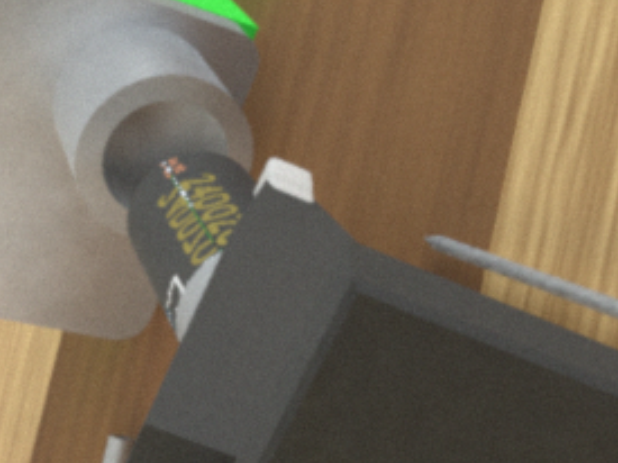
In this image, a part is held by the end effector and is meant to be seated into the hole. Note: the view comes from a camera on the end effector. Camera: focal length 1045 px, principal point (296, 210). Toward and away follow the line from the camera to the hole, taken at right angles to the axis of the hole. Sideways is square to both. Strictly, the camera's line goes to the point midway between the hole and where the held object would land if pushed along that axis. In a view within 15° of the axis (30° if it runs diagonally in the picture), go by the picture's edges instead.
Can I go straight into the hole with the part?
Yes. It's lined up and straight, so guide it straight in.
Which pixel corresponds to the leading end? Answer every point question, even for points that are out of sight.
(194, 214)
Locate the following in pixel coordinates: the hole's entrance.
(166, 160)
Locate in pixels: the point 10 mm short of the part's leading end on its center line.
(209, 238)
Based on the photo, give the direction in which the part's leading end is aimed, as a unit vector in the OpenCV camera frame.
[-0.35, -0.43, 0.83]
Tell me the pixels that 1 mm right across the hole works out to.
4.8
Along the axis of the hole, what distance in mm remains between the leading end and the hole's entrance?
25 mm
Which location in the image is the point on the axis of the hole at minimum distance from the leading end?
(196, 215)
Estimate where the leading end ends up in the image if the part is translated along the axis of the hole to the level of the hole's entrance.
(164, 160)
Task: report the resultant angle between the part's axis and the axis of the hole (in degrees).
1.9
